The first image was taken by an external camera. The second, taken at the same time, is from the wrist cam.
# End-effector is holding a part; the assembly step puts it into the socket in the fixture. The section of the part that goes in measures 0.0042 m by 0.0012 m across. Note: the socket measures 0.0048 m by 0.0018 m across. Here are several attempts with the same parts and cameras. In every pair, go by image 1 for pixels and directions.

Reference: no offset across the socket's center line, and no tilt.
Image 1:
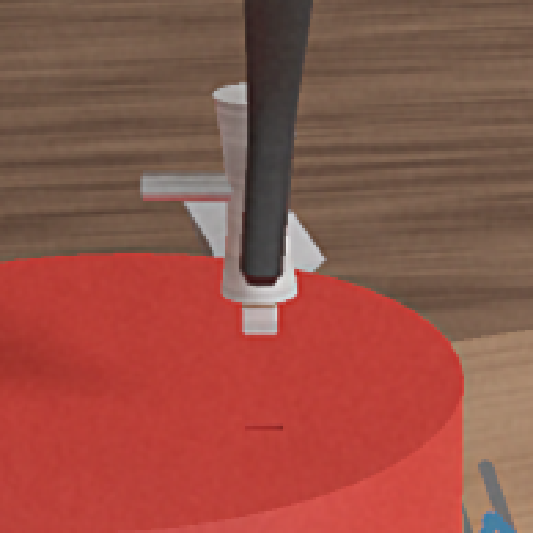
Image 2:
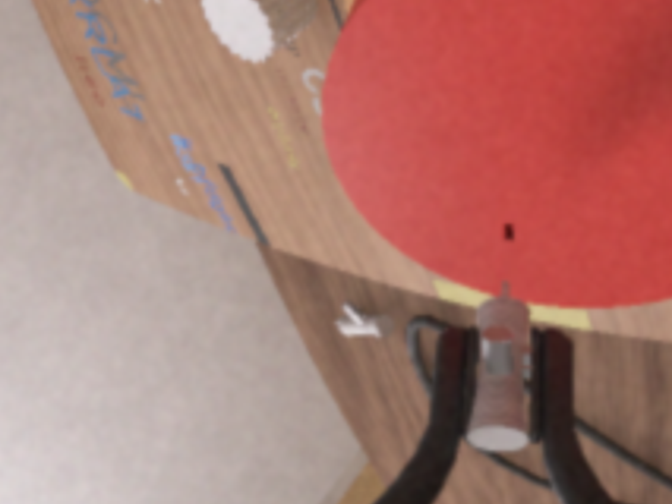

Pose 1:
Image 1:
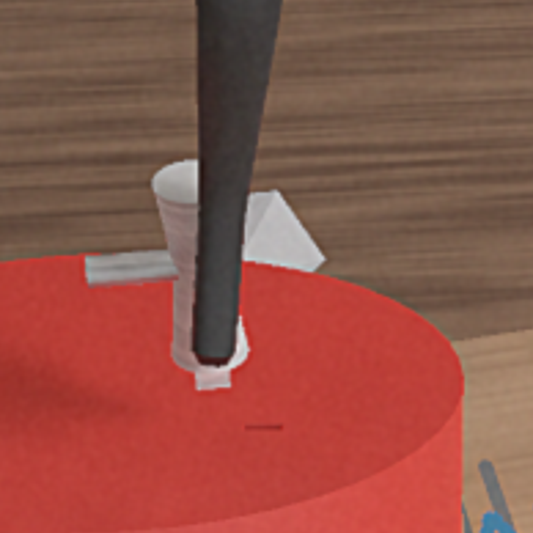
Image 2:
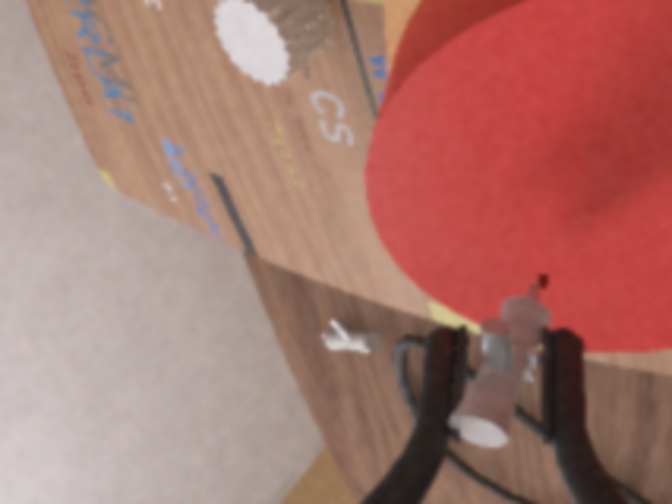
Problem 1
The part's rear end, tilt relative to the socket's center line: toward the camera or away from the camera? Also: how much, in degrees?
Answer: Toward, 15 deg
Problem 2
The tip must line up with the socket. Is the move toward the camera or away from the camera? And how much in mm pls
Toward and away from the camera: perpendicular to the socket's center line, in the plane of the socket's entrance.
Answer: Away, 1.3 mm
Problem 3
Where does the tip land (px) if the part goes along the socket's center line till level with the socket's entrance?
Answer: (215, 431)
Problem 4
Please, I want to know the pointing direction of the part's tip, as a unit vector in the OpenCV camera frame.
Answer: [-0.02, 0.72, 0.70]

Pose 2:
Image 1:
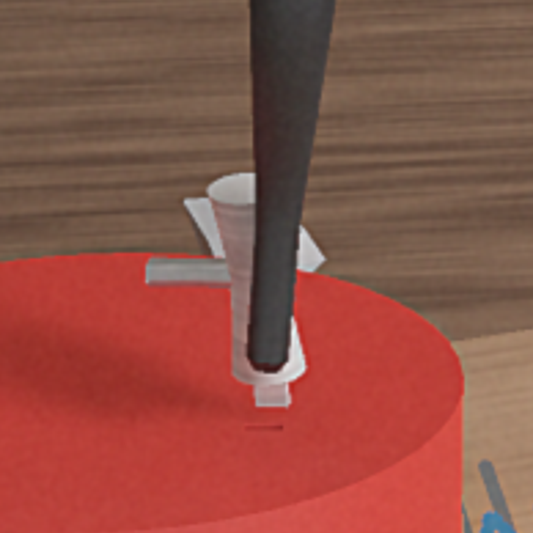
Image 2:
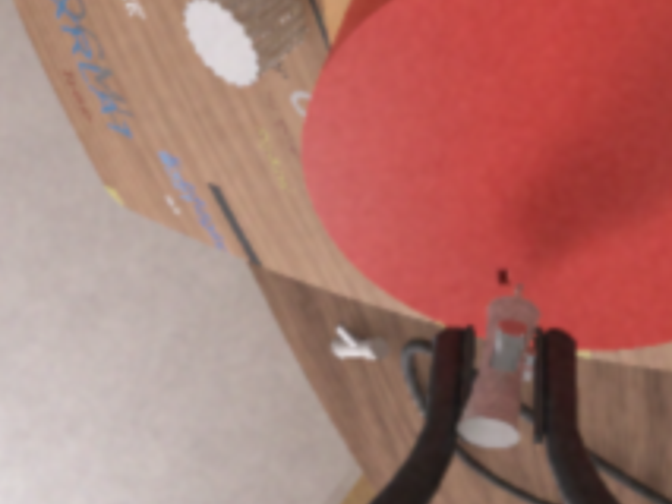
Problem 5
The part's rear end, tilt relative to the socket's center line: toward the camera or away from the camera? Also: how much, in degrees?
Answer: Toward, 6 deg
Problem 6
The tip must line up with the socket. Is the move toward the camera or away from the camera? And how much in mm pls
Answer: Toward, 2.6 mm
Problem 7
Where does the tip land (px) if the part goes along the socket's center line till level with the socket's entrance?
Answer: (273, 418)
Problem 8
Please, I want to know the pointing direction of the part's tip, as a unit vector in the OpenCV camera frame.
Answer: [0.04, 0.81, 0.58]

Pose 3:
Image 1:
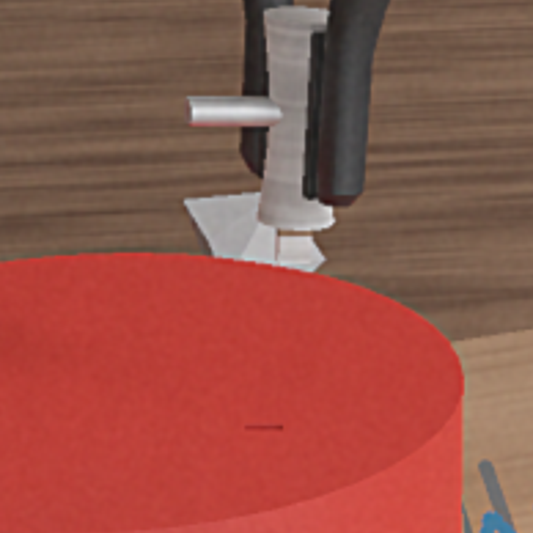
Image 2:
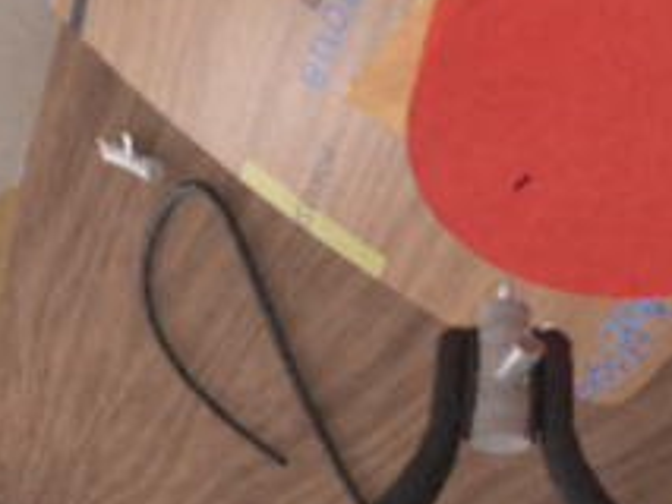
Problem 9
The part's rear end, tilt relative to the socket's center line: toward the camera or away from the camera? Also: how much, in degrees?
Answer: Away, 3 deg
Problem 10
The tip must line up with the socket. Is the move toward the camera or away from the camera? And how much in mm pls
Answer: Toward, 0.1 mm
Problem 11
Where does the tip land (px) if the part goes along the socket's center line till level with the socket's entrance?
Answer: (297, 425)
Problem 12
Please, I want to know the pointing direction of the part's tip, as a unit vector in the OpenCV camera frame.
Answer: [-0.09, 0.90, 0.43]

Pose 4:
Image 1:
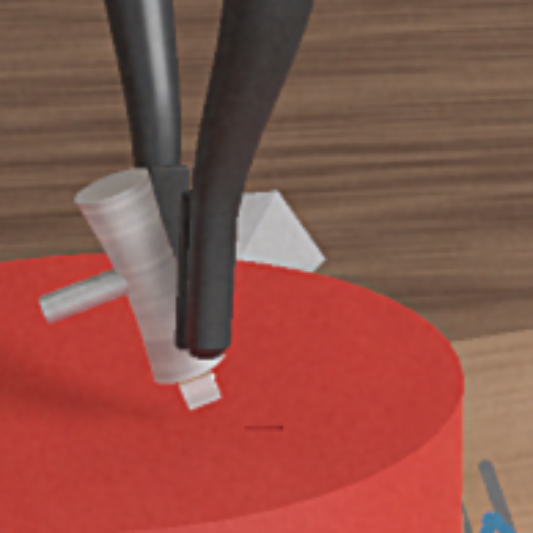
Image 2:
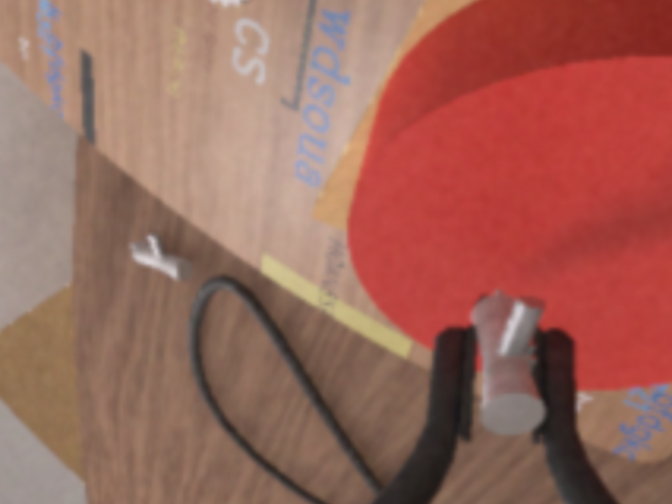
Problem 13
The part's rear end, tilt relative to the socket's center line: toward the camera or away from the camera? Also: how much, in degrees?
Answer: 0 deg
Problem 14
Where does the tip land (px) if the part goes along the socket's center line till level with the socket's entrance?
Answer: (206, 427)
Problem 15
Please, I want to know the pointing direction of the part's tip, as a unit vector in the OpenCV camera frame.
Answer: [0.30, 0.81, 0.50]
